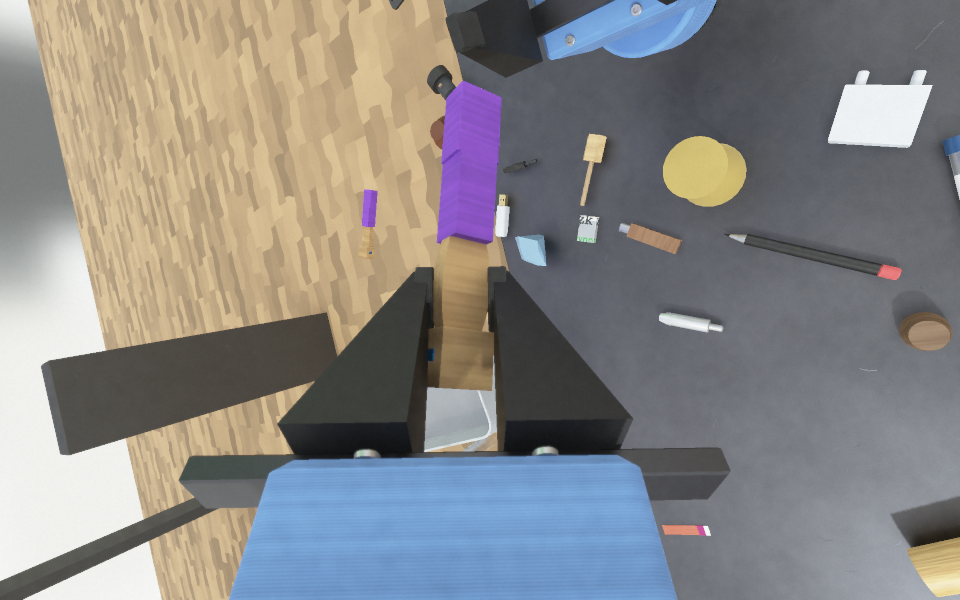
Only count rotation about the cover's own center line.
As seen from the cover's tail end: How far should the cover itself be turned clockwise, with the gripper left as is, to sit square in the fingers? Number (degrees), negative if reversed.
-30
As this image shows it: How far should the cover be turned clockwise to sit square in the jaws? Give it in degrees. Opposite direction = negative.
-30
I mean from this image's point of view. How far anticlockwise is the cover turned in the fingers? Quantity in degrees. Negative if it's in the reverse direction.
-30
